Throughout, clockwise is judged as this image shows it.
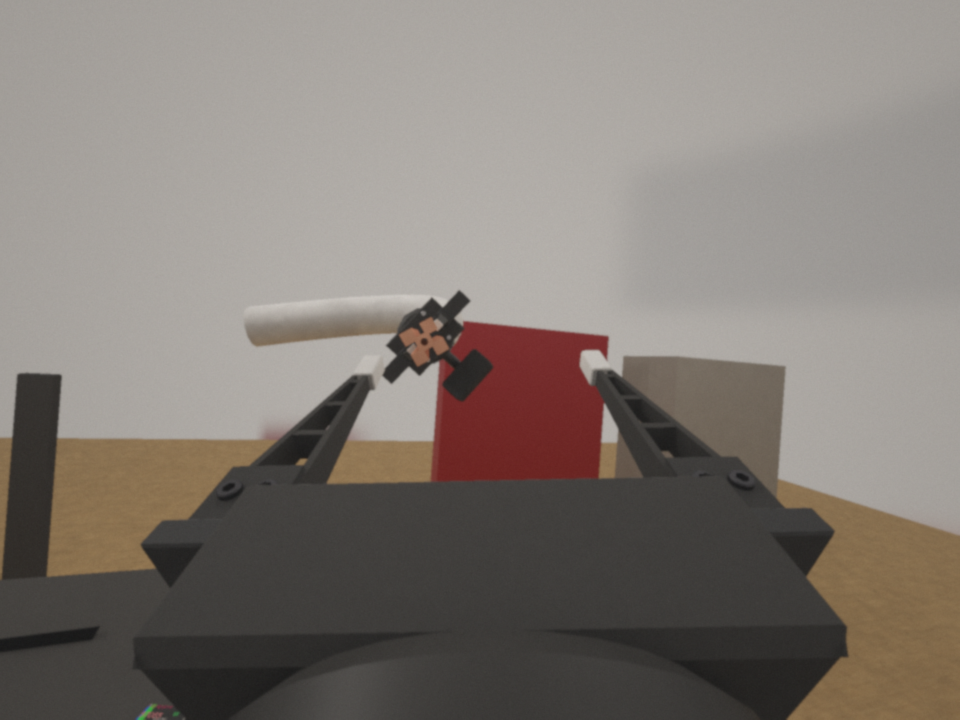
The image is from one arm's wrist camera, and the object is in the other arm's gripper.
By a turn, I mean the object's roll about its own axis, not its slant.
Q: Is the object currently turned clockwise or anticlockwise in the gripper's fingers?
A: clockwise
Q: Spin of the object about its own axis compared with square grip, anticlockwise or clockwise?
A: clockwise
